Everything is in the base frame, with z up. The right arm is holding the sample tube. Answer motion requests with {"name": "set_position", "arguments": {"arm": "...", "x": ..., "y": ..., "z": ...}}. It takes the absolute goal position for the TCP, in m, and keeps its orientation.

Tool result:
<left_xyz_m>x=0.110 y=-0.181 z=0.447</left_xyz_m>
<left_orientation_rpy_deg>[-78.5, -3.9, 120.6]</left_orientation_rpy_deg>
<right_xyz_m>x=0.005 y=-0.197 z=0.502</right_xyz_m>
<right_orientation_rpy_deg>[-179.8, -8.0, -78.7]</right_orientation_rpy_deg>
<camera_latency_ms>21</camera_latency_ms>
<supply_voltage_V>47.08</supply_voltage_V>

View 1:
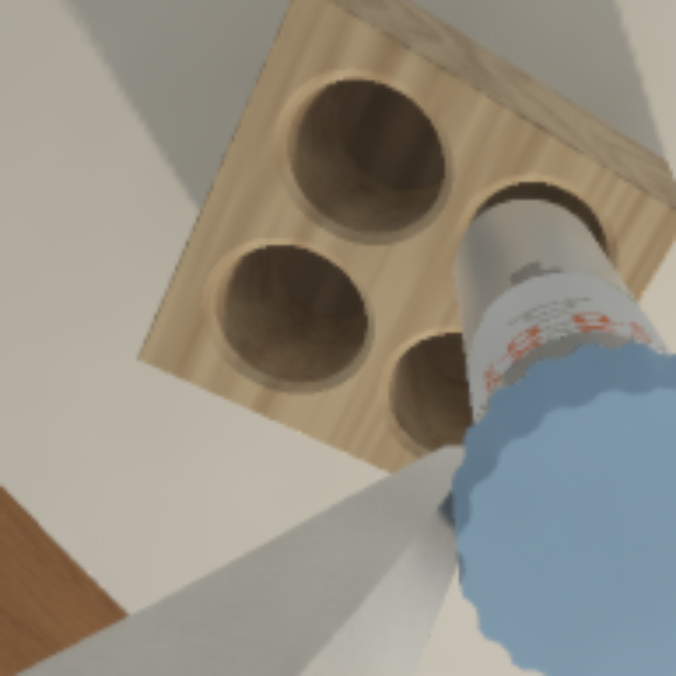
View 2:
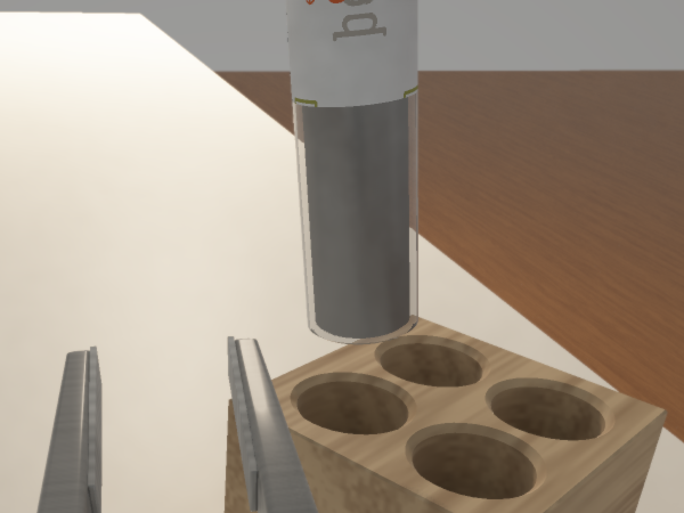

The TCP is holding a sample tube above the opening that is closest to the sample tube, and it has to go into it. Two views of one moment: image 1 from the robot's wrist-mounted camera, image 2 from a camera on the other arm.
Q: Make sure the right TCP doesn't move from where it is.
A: {"name": "set_position", "arguments": {"arm": "right", "x": 0.005, "y": -0.197, "z": 0.502}}
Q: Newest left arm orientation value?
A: [-78.5, -3.9, 120.6]
